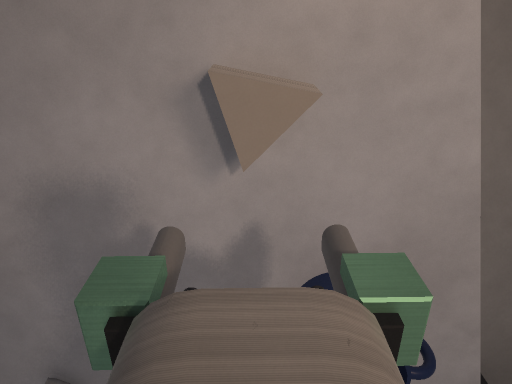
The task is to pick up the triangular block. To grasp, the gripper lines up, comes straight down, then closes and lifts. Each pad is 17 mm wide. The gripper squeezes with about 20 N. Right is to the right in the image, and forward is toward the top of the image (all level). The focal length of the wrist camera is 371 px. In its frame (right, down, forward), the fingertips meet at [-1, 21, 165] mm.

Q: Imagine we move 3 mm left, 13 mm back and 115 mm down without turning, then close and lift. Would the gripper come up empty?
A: Yes.
